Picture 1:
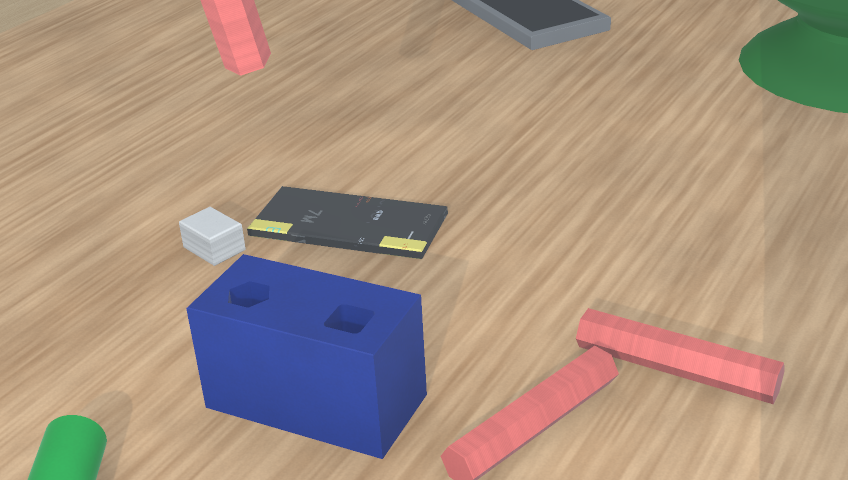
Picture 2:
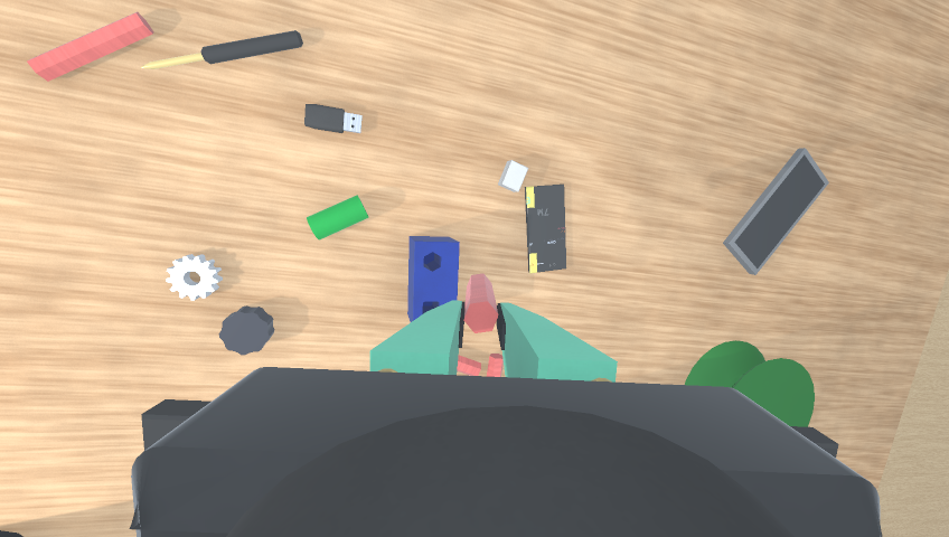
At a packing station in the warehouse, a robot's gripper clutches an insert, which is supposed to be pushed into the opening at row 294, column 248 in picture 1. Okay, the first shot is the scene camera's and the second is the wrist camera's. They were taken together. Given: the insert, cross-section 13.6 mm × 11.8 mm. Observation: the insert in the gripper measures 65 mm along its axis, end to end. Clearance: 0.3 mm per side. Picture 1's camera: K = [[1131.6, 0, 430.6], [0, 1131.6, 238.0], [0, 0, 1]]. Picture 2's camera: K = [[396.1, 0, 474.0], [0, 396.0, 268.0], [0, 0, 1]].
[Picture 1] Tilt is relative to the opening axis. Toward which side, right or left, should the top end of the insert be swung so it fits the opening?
right

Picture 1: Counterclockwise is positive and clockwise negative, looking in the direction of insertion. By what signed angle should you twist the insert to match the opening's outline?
+19°

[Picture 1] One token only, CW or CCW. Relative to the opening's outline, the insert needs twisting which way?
CCW

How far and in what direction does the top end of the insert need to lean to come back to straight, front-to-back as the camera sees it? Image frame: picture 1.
11° away from the camera

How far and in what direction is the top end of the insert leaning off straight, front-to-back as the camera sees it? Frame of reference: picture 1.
11° toward the camera

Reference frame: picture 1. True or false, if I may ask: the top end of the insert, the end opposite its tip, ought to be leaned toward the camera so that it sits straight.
False

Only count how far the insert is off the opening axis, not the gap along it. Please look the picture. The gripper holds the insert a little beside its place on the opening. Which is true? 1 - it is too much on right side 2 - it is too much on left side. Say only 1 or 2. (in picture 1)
1

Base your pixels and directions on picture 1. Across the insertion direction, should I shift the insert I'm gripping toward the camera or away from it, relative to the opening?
I should shift it toward the camera.

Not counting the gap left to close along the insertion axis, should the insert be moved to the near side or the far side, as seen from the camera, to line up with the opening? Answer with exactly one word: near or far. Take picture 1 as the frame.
near
